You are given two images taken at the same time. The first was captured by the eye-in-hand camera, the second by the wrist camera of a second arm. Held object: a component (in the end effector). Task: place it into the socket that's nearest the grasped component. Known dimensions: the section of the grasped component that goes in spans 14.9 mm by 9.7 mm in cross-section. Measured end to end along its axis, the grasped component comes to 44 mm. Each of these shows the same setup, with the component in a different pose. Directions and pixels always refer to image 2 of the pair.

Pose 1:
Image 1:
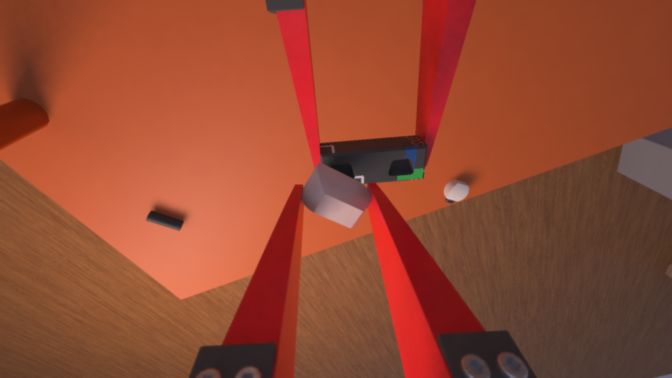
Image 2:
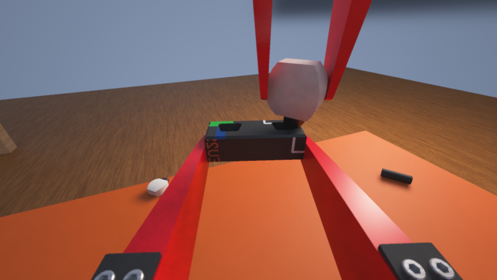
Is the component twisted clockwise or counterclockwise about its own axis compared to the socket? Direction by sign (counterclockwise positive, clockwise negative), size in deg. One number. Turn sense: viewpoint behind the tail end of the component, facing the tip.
-34
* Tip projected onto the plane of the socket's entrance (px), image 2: (292, 125)
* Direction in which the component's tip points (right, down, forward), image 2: [0.03, 0.84, 0.54]

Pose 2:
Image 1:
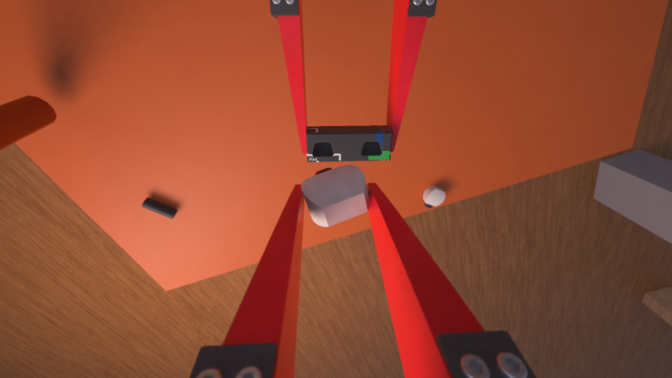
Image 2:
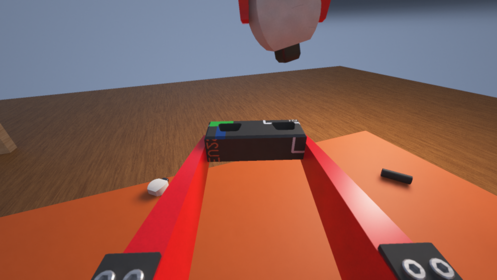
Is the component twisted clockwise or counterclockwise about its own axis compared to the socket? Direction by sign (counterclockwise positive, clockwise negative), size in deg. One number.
14
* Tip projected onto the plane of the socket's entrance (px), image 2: (283, 124)
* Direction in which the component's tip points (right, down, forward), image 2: [0.26, 0.83, 0.50]
